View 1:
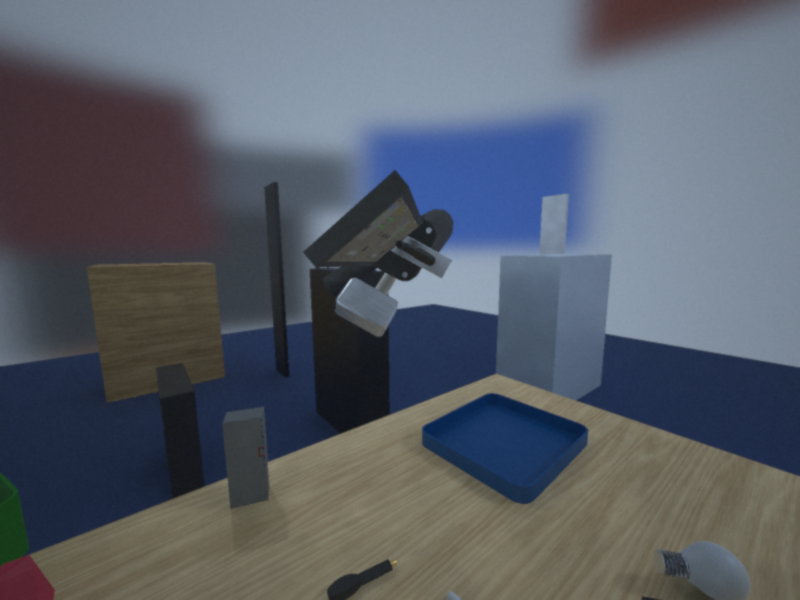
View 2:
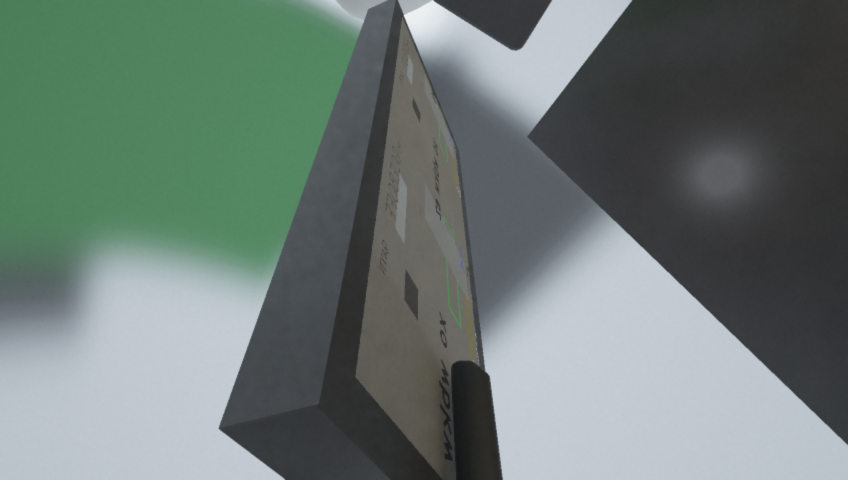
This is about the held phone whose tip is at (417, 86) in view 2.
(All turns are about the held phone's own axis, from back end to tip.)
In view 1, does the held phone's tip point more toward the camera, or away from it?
toward
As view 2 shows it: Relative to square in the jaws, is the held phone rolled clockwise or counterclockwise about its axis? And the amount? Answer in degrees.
22° counterclockwise
